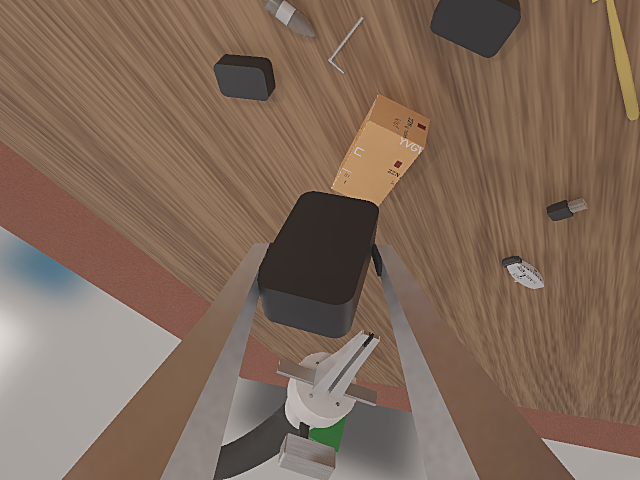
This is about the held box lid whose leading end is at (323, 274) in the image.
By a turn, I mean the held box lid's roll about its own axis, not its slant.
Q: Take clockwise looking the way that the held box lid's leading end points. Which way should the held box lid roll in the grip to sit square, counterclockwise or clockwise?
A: counterclockwise

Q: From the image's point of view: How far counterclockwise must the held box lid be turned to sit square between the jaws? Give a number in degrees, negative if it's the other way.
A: 16.7

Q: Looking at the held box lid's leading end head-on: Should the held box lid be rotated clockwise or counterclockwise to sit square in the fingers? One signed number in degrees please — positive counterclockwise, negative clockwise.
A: -16.7

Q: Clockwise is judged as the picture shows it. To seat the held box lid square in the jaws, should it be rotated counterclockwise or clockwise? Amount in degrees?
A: 16.7° counterclockwise
